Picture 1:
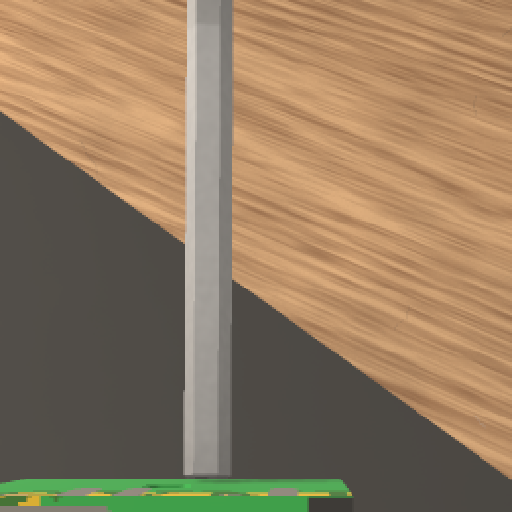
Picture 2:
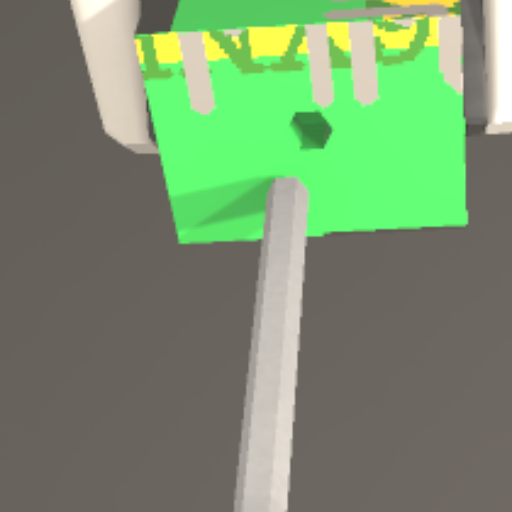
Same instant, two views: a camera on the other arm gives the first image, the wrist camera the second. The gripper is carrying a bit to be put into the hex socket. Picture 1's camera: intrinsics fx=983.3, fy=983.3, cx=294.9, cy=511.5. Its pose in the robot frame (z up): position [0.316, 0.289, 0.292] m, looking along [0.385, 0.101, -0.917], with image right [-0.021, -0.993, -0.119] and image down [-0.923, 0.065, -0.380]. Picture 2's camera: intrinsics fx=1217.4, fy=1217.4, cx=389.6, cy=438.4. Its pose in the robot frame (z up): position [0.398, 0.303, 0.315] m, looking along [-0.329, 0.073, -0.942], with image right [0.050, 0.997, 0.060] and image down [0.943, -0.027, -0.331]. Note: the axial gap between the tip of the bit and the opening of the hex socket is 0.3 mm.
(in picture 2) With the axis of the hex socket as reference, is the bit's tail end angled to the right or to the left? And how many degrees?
1° right
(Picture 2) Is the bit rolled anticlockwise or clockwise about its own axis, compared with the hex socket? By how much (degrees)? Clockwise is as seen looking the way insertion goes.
1° clockwise
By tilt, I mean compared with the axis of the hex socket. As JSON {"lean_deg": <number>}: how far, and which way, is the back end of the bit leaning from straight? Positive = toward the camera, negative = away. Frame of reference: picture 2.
{"lean_deg": -6}
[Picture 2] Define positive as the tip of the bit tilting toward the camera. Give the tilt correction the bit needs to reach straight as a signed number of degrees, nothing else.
-6
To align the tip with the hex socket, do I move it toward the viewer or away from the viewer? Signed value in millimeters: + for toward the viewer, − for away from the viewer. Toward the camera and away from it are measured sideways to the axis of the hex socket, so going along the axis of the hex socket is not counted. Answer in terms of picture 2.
5.5
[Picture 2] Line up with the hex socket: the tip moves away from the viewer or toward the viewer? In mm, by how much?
5.5 mm toward
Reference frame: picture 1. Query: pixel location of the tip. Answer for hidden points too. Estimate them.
[207, 477]
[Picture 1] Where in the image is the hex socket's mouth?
[167, 486]
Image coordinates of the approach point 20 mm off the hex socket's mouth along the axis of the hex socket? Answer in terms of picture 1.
[163, 186]
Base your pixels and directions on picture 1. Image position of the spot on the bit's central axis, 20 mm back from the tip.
[209, 207]
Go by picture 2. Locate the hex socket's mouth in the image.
[309, 130]
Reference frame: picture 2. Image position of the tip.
[288, 190]
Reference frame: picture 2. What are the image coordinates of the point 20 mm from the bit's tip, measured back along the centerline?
[272, 366]
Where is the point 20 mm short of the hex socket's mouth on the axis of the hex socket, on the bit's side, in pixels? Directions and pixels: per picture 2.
[294, 279]
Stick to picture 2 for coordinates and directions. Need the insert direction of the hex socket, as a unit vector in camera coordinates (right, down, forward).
[0.00, -0.68, 0.73]
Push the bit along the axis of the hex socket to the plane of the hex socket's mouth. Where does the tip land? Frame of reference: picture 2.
[288, 188]
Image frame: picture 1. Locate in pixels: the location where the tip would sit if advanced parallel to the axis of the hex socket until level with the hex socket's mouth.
[207, 481]
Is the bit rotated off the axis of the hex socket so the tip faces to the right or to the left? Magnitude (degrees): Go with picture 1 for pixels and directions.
1° left
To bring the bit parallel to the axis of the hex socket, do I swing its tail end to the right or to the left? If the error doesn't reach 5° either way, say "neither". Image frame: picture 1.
neither
